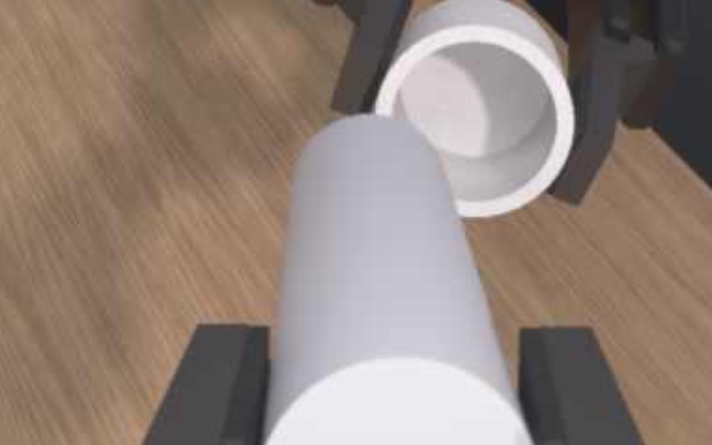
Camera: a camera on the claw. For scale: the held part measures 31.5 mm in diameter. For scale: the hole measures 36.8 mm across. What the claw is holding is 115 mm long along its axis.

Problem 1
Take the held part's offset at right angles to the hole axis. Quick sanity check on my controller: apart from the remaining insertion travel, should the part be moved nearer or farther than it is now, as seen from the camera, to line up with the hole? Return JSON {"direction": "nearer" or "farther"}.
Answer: {"direction": "nearer"}

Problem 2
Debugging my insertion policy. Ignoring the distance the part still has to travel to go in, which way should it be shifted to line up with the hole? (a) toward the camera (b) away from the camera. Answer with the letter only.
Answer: a

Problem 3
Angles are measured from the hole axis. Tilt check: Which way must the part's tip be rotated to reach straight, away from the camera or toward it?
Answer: The tip must be rotated 2° toward the camera.

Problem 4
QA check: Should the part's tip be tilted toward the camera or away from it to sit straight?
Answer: The tip should be tilted 2° toward the camera.

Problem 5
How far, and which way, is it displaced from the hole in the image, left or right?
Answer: 19.9 mm left

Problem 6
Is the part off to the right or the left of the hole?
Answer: It's off to the left.

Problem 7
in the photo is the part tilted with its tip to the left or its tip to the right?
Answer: left

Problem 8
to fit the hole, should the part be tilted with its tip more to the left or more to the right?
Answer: right

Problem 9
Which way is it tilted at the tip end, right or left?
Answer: left
